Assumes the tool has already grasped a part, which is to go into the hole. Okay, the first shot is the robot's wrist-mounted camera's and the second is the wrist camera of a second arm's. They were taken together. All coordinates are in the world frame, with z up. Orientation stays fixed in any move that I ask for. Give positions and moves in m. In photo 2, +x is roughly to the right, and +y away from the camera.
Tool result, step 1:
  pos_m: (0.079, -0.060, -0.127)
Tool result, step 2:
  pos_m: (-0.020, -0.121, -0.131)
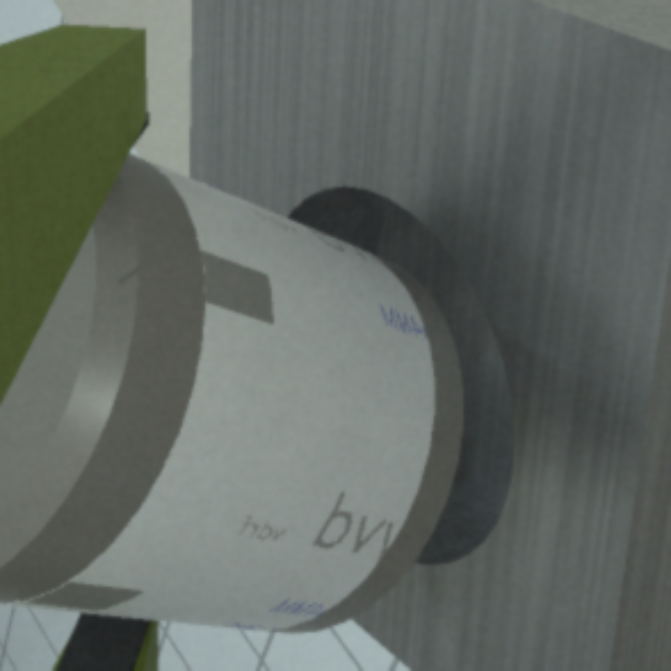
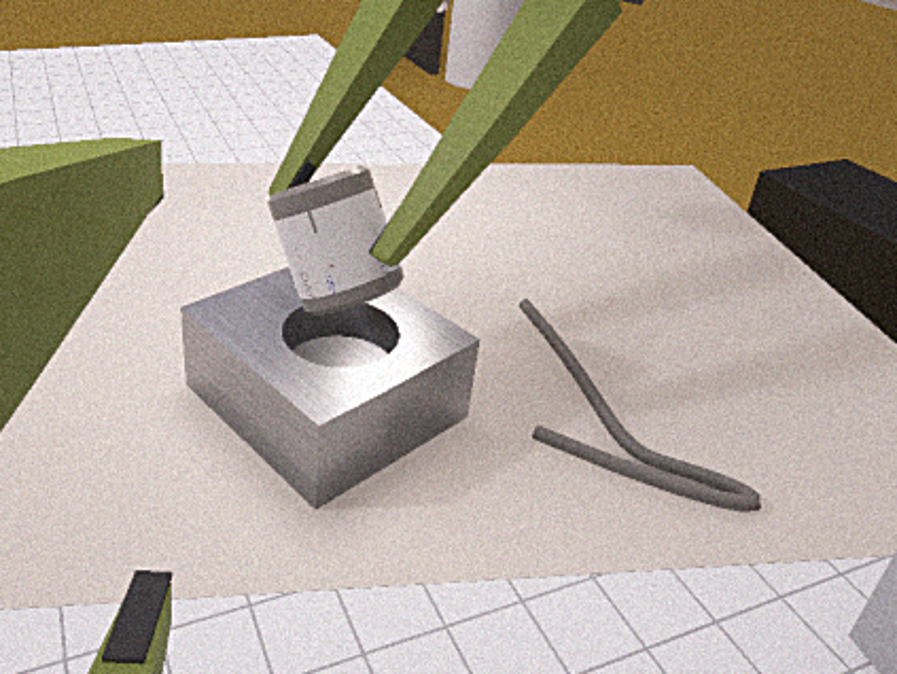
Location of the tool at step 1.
(0.079, -0.060, -0.127)
